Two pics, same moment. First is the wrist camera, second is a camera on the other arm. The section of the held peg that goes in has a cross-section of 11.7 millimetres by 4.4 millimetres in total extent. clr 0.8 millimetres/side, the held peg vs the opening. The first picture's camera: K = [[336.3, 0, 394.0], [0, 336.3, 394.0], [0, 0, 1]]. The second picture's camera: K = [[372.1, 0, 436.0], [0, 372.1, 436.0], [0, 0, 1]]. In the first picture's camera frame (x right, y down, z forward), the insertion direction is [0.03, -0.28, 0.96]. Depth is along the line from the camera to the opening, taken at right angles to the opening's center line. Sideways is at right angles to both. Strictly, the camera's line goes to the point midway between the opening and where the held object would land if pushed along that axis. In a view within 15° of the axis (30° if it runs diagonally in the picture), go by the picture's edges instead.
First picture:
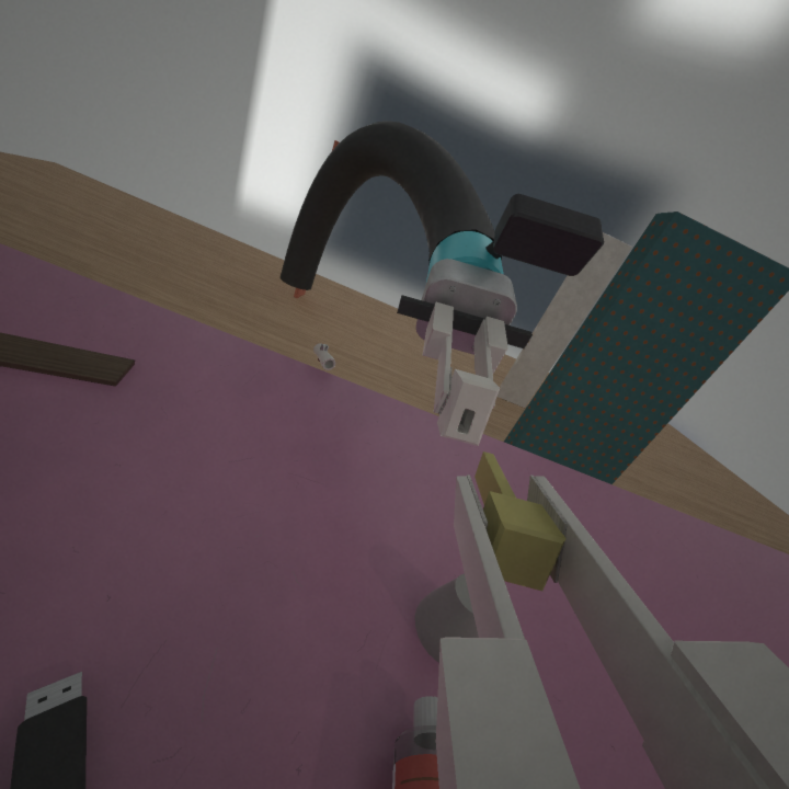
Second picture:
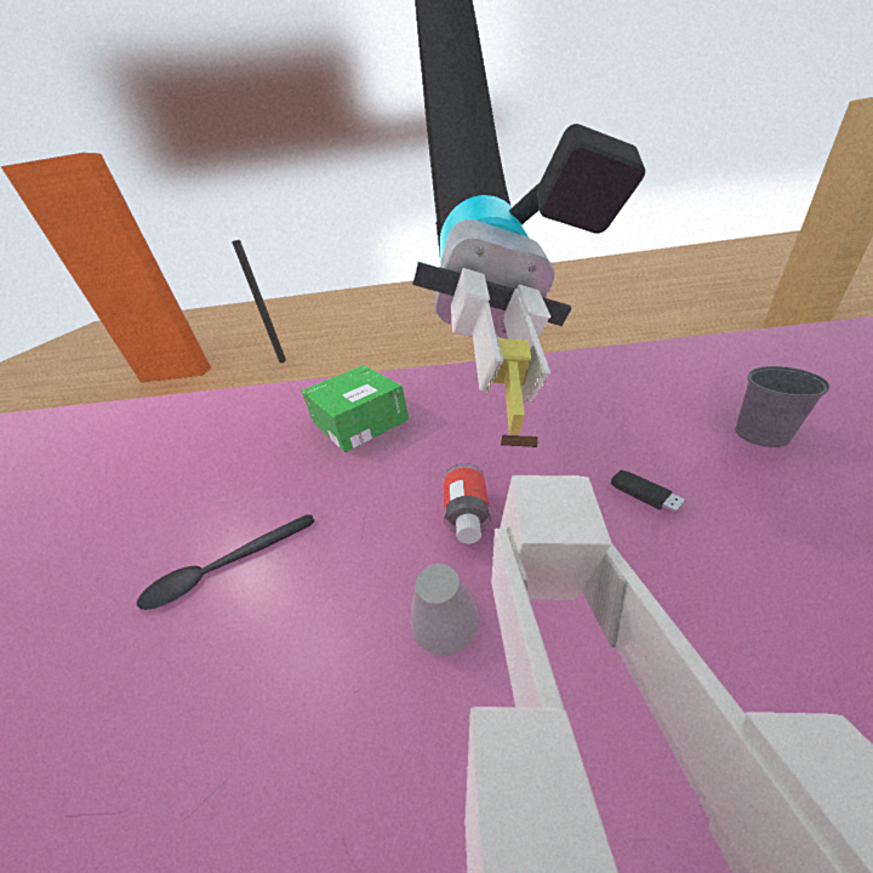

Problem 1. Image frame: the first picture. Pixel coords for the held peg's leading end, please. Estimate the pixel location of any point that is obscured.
(484, 465)
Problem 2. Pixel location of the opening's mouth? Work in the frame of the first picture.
(466, 421)
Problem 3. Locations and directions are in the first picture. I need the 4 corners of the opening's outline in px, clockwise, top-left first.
(464, 408), (475, 411), (467, 434), (456, 431)
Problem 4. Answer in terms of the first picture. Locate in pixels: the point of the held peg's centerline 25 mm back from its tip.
(498, 499)
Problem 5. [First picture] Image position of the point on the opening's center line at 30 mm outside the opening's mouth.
(478, 446)
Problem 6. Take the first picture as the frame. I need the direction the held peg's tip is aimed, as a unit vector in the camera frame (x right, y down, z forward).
[0.07, -0.24, 0.97]
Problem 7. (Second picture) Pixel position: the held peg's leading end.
(516, 425)
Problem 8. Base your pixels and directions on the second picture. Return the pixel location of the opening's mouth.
(536, 514)
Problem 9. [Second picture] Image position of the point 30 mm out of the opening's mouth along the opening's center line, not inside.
(522, 447)
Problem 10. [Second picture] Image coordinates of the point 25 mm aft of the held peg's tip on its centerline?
(512, 386)
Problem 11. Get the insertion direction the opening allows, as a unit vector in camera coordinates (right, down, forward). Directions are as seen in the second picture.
[-0.02, 0.71, -0.71]
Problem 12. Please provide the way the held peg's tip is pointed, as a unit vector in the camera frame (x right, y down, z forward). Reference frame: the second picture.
[-0.07, 0.73, -0.68]
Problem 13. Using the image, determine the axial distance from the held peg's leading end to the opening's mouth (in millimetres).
44.4
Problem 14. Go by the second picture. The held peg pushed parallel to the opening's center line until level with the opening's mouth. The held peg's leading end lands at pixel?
(535, 518)
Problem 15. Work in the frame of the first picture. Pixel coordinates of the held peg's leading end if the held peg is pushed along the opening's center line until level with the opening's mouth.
(464, 425)
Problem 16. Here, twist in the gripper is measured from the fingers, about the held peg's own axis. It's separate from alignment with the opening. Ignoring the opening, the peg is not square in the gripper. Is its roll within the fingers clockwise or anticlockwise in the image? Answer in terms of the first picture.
Clockwise
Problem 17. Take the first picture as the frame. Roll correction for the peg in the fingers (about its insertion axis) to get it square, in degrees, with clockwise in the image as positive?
-14°
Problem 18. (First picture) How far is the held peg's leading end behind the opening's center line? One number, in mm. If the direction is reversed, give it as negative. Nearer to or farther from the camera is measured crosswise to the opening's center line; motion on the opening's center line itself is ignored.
1.4
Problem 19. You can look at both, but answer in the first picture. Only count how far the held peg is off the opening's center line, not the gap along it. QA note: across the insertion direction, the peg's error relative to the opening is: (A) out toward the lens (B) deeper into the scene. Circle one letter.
B
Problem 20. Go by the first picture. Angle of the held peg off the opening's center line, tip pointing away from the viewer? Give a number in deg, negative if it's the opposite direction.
3
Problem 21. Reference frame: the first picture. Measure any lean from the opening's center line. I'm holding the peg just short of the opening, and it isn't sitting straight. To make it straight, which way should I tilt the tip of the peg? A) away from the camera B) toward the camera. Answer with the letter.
B
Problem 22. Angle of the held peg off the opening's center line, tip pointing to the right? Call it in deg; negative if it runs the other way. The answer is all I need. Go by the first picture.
1
